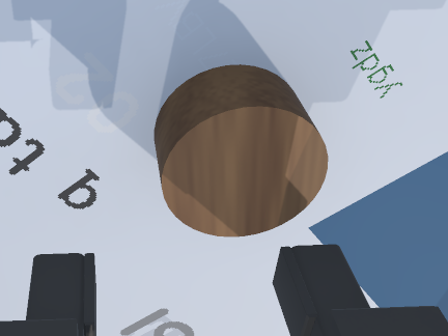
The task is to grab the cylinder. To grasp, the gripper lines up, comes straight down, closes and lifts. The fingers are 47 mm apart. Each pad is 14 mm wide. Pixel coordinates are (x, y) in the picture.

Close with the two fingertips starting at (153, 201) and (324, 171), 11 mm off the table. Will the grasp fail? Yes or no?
No
